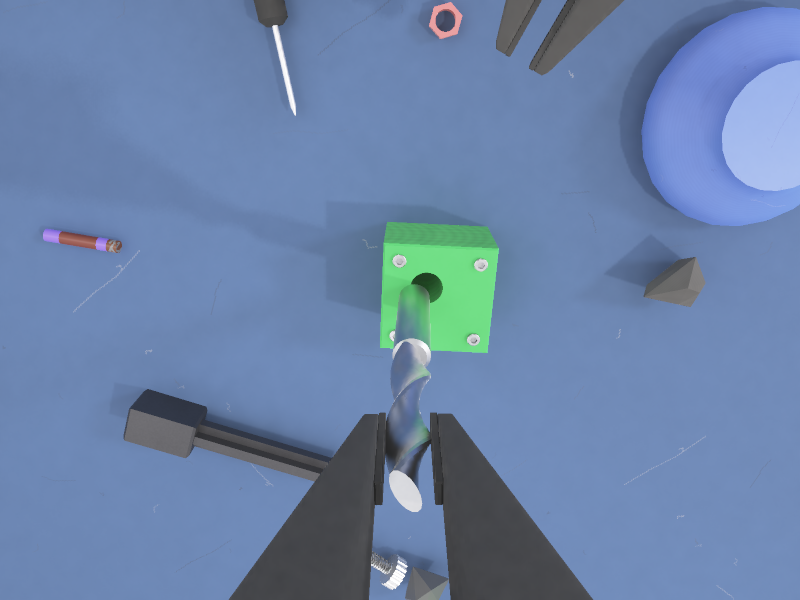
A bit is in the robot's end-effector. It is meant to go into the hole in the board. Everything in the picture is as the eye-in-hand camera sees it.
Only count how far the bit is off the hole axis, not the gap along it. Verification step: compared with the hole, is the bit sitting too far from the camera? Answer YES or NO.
YES
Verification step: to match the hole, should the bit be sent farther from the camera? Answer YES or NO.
NO
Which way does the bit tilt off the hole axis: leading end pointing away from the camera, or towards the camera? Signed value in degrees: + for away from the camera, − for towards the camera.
-1.4
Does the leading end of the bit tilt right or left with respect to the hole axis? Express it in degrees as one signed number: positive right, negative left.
1.3
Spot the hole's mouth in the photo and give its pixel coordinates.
(426, 288)
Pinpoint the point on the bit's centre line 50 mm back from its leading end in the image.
(411, 370)
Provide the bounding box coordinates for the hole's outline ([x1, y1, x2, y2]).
[410, 272, 442, 303]
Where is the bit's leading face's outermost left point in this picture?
(401, 298)
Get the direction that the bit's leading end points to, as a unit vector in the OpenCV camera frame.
[0.04, -0.38, 0.92]
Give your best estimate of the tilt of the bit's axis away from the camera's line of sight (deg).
22.1°
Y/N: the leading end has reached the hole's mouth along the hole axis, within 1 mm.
Yes
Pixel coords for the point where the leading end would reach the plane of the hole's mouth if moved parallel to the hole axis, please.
(414, 297)
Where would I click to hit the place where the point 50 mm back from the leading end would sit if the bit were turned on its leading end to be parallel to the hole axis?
(415, 366)
